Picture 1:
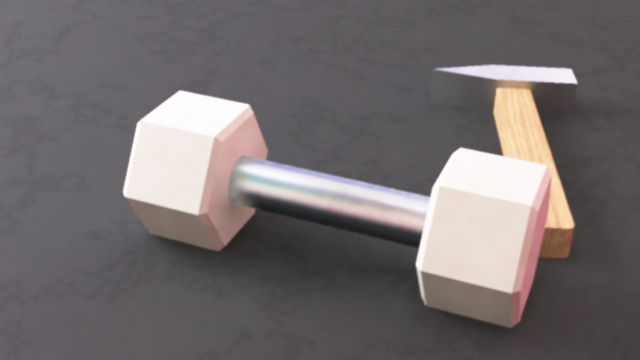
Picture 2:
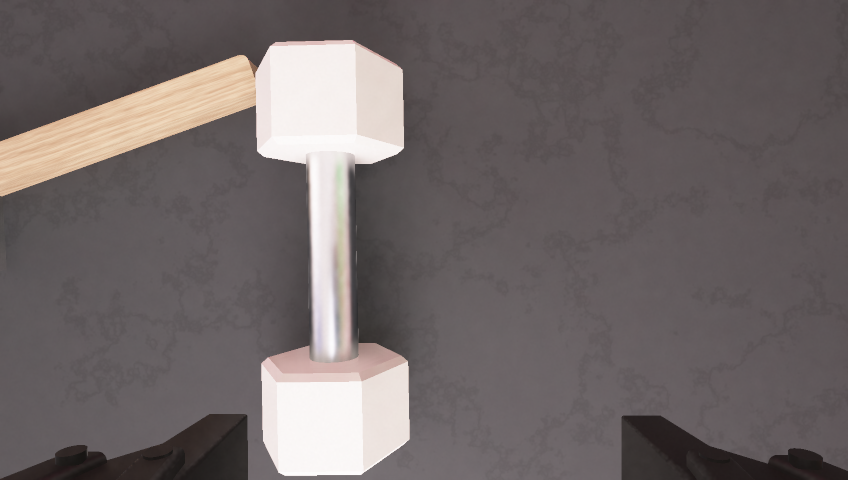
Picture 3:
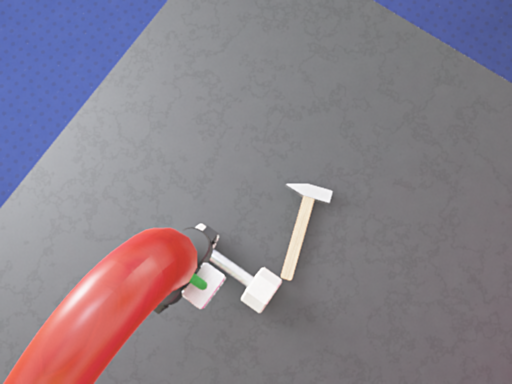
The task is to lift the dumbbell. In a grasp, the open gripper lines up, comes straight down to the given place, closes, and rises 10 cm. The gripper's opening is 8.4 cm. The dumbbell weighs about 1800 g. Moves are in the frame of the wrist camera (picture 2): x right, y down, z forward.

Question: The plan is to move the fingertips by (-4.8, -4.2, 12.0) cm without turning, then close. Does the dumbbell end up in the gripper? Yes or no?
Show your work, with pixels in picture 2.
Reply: Open fingertips: (242, 254) and (416, 254)
Their height above the table: 3.9 cm
Way in: clear.
The fingers overlap it by 0.5 cm from their tips.
They meet a corner or a slope.
That's too steep for friction to hold.
Answer: No

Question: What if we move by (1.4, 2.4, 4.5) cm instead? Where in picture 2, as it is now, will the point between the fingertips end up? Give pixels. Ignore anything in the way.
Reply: (475, 464)

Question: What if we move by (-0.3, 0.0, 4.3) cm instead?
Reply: (419, 393)

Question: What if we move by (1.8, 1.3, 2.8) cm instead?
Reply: (495, 455)

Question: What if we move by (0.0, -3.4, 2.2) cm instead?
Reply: (431, 295)
